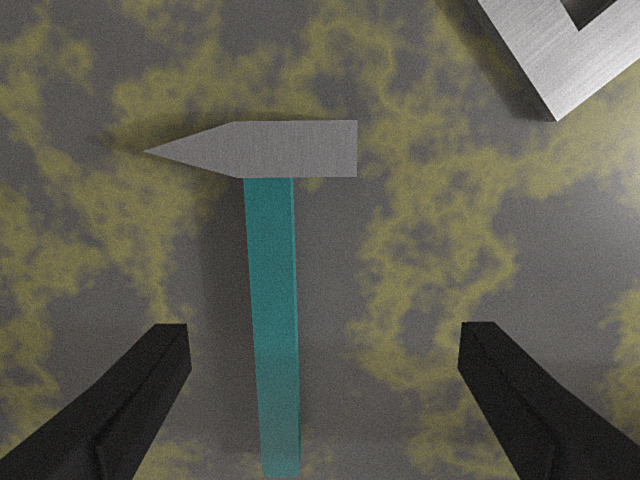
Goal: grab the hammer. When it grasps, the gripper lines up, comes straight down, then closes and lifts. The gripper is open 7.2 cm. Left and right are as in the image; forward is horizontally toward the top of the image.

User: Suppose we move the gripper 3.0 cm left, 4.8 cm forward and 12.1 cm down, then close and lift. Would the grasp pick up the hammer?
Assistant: No

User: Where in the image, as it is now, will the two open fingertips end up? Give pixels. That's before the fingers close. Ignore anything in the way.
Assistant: [201, 144] and [335, 143]

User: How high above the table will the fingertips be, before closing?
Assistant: 0.4 cm
